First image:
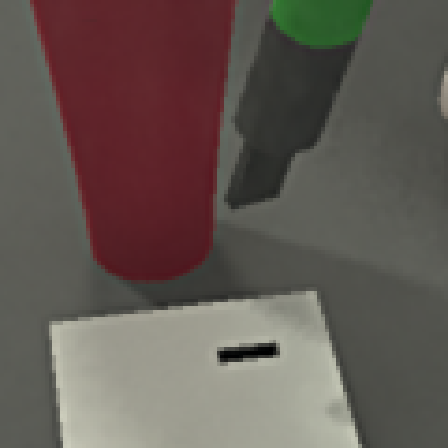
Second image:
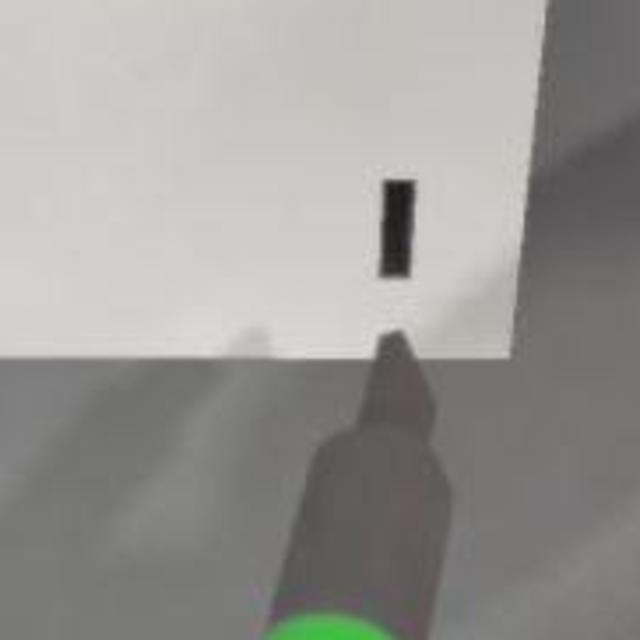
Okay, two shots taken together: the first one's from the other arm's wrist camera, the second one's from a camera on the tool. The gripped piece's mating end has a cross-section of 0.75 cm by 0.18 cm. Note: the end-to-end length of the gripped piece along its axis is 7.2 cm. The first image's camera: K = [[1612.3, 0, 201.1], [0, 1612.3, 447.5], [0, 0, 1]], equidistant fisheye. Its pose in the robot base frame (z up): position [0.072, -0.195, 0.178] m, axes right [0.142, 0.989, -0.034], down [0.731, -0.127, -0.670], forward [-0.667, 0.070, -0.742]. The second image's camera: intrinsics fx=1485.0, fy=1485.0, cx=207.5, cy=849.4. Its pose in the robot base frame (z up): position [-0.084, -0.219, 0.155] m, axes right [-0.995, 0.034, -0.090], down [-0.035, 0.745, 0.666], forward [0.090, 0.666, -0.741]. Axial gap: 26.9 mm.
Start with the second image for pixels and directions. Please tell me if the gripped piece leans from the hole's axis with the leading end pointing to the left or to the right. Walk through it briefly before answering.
Leading end at (409, 369)
20 mm back along its center line: (366, 556)
If it were straight, that would be at (412, 499)
The difference has a component of 47.9 px to the left
At about 15.06 px/mm, that's 47.9 / 15.06 = 3.2 mm
Its rear end leans asin(3.2 / 20) = 9° that way, so its leading end points to the right
Final answer: Right
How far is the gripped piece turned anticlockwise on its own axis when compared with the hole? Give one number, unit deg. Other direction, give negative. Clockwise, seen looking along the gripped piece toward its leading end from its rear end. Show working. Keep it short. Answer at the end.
Across its leading end, its midline runs from (398, 372) to (420, 366)
Matched to the hole, that would run from (397, 368) to (421, 370)
So it's rolled about 23° anticlockwise
Final answer: 23
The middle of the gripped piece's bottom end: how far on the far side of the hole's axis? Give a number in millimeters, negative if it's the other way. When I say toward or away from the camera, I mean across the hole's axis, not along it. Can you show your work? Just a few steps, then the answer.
The second image: leading end at (409, 369), hole at (397, 230)
The first image: leading end at (251, 199), hole at (248, 352)
Let g be the gap along the axis, d the offset away from the second image's camera, and s the offset to the right in the second image
s ≈ 0.8 mm
In the second image it looks 9.7 mm out along the axis: 0.33 g + 0.94 d - 0.01 s = 9.7
In the first image it looks 19.8 mm out along the axis: 0.71 g + 0.15 d + 0.68 s = 19.8
Solving: g = 26.9 mm, d = 0.9 mm
Final answer: 0.9
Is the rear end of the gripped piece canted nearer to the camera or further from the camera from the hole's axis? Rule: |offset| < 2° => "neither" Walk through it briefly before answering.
If it were straight, the gripped piece would be seen about 24° from end-on
It's seen about 38° from end-on
Its rear end leans 38 - 24 = 14° further from the camera, so its leading end points nearer to the camera
Final answer: Further
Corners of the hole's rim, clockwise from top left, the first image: (218, 350), (275, 343), (278, 355), (221, 362)
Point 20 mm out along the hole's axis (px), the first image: (246, 244)
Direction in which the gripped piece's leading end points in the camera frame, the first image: [-0.22, 0.57, 0.79]
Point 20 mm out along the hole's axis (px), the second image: (398, 321)
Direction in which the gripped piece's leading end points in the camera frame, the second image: [0.22, -0.81, 0.54]
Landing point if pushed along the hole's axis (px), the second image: (406, 240)
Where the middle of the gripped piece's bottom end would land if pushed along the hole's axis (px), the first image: (253, 347)
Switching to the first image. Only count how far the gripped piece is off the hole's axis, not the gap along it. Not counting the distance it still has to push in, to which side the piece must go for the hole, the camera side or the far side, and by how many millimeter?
To the camera side, 1.0 mm.
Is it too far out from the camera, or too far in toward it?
Too far out from the camera, 1.0 mm.
